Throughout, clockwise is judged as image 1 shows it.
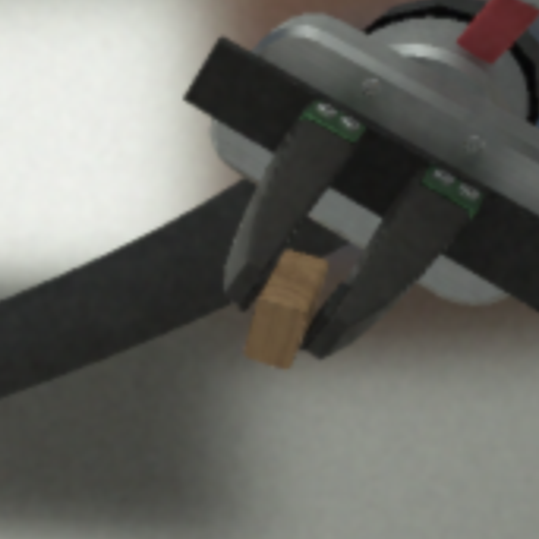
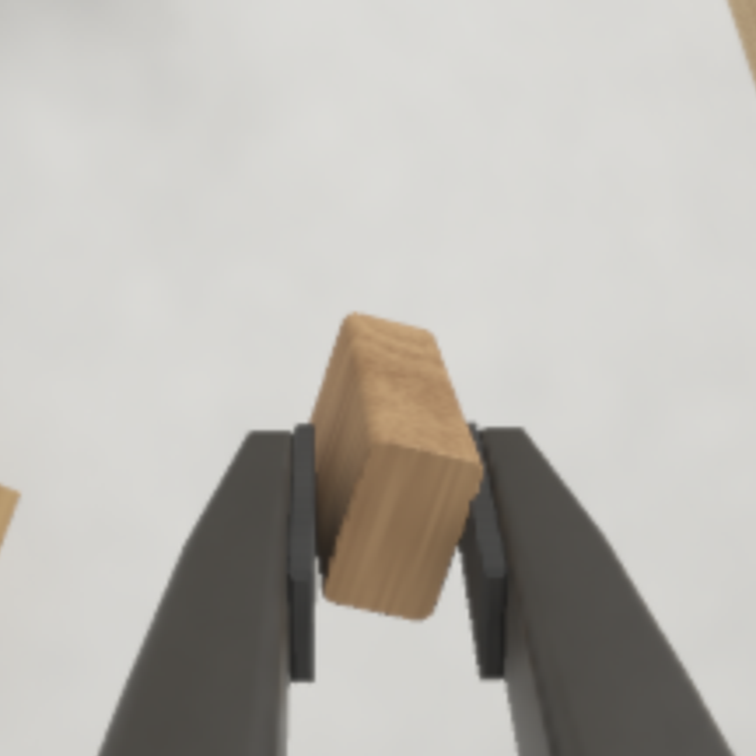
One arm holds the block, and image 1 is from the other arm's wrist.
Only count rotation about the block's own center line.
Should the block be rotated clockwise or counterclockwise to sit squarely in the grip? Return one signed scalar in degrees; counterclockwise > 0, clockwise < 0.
-18
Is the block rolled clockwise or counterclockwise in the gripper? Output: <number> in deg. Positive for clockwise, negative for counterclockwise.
-18
